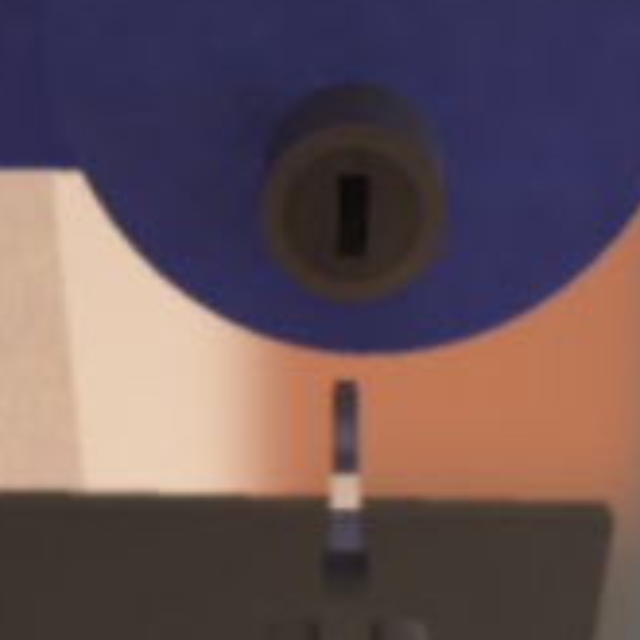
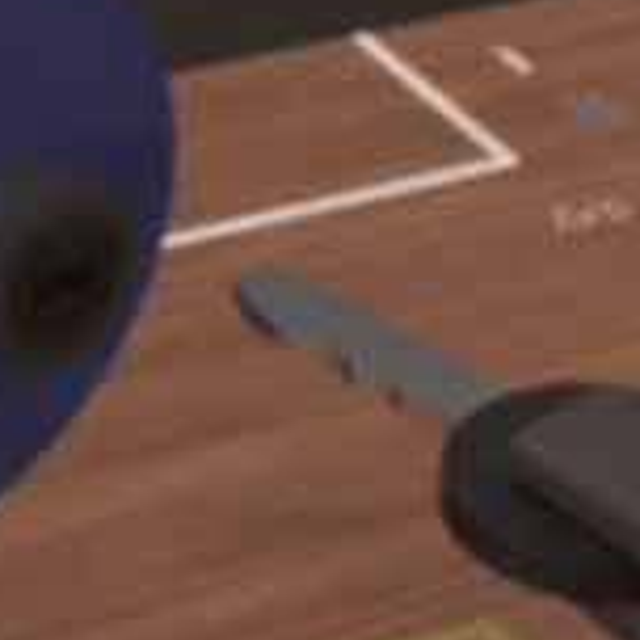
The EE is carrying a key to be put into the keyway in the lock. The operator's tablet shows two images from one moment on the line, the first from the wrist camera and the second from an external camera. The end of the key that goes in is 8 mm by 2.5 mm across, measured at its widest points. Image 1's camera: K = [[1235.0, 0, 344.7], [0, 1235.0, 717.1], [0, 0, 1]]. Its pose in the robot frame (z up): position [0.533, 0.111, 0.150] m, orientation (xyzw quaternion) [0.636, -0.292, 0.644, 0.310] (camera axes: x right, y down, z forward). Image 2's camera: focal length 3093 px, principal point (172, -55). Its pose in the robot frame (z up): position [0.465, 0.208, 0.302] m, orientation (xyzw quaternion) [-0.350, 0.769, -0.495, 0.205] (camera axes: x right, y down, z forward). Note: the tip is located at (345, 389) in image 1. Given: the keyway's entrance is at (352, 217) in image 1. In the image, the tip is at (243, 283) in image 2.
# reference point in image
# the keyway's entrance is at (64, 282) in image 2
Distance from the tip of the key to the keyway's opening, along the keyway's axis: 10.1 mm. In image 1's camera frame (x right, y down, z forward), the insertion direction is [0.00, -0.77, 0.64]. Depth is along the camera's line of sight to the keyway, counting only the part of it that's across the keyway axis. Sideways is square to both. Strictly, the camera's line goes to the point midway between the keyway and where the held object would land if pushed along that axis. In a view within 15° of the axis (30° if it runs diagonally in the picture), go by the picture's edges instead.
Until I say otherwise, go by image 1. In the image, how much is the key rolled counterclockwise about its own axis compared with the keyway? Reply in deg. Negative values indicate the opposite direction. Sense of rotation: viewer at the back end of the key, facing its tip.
+1.6
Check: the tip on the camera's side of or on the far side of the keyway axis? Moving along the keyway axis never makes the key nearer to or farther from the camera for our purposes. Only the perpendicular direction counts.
far side
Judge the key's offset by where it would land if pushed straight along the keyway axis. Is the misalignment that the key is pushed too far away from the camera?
Yes
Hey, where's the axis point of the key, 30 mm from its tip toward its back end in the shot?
(345, 603)
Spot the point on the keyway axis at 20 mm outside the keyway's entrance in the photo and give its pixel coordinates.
(353, 333)
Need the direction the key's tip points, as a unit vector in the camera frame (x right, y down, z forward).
[0.00, -0.78, 0.63]
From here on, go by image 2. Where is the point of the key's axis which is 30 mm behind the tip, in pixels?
(486, 425)
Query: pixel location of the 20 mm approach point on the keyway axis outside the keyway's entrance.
(213, 375)
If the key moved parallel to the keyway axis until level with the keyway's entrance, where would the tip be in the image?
(169, 239)
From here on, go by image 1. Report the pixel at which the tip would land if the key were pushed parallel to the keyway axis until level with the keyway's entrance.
(345, 333)
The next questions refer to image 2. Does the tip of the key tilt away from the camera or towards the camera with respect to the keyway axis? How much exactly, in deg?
towards, 0.5°
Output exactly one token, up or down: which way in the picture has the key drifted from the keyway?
up
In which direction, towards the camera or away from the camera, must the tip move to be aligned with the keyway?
towards
